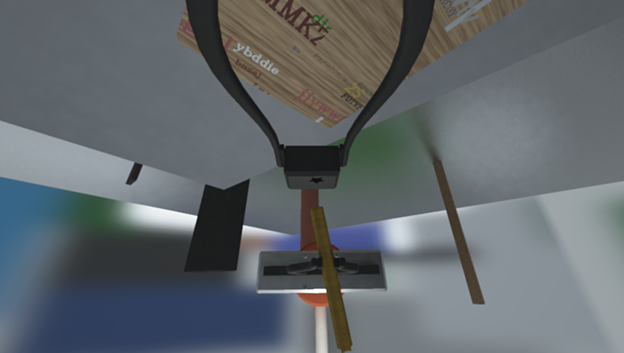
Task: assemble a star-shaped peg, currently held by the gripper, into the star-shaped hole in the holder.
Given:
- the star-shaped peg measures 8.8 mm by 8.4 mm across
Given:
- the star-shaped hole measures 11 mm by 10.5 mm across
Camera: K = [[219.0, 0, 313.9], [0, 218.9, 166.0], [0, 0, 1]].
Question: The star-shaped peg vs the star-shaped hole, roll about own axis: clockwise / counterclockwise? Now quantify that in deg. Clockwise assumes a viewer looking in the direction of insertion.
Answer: Hard to tell from this view: probably between 20° clockwise and 14° counterclockwise. I'd look again from closer, or from another side.
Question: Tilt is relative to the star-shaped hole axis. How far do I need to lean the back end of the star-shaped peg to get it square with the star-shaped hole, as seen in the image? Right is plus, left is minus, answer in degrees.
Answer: -11°
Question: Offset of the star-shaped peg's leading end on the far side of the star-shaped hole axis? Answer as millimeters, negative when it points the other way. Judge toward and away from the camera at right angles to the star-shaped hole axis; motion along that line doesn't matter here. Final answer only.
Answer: 5.0
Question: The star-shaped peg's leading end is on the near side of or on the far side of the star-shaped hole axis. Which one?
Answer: far side
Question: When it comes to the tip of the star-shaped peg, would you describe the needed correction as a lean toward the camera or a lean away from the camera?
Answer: Away
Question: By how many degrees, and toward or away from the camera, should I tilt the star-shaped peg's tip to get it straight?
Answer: 13 degrees, away from the camera.
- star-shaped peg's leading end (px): (316, 207)
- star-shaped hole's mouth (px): (316, 180)
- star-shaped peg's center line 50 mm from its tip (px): (333, 292)
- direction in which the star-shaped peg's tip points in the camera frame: [-0.20, -0.95, 0.24]
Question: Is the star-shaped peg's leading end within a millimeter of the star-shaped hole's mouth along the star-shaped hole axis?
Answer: no
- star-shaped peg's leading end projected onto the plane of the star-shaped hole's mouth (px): (316, 183)
